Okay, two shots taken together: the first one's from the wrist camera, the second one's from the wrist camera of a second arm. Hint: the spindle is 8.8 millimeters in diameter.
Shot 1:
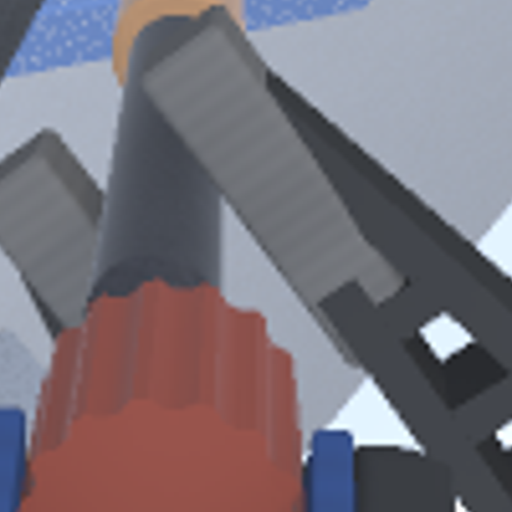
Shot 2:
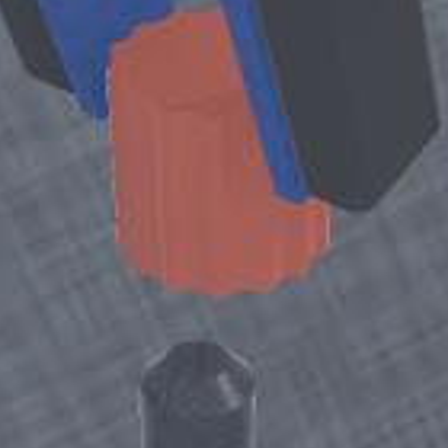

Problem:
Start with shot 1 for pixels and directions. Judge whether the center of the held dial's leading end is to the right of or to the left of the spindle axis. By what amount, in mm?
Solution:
1.5 mm right
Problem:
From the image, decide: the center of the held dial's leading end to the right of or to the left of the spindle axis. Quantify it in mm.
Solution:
1.5 mm right
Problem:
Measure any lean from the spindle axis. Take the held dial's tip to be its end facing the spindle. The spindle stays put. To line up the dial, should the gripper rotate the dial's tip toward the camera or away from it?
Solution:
Rotate the tip 2° away from the camera.
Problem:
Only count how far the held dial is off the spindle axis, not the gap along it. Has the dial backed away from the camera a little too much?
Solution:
No
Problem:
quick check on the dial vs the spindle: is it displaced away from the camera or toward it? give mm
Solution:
toward the camera, 1.1 mm
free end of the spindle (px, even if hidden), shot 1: (151, 331)
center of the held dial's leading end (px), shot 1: (170, 397)
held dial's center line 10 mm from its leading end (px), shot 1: (164, 487)
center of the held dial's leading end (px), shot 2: (223, 234)
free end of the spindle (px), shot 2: (197, 360)
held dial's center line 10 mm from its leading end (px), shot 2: (221, 109)
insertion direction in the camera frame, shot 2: [0.00, 0.77, 0.64]
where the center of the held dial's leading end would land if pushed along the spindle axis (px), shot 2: (222, 361)
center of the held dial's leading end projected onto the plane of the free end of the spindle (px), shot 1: (176, 317)
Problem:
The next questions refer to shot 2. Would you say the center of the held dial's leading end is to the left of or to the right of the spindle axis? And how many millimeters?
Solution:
1.9 mm right
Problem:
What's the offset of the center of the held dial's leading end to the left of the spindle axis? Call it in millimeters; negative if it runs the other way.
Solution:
-1.9
